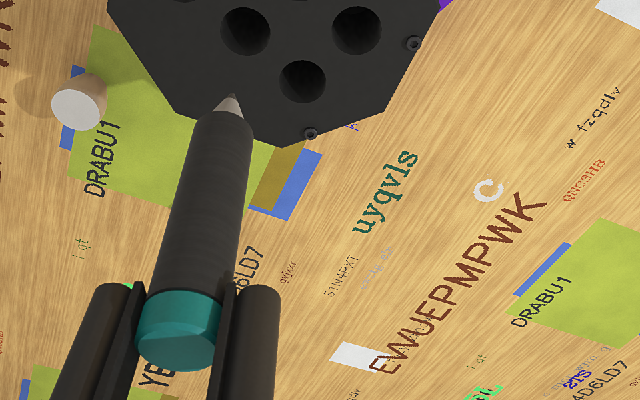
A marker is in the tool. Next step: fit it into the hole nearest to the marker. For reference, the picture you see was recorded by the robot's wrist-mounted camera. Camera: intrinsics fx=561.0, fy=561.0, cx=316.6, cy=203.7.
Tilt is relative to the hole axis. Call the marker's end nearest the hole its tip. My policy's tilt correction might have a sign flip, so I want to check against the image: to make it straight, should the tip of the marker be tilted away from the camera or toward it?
The tip should be tilted away from the camera.
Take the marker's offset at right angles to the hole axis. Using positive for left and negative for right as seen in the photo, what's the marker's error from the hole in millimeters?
-1.4 mm
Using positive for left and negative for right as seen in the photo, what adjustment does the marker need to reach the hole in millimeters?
+1.4 mm
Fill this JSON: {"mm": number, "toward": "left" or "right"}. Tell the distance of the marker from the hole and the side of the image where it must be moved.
{"mm": 1.4, "toward": "left"}
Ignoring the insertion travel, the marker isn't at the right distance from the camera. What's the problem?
It's too far from the camera.
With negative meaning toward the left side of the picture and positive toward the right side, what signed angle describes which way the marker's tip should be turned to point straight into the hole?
+1.5°
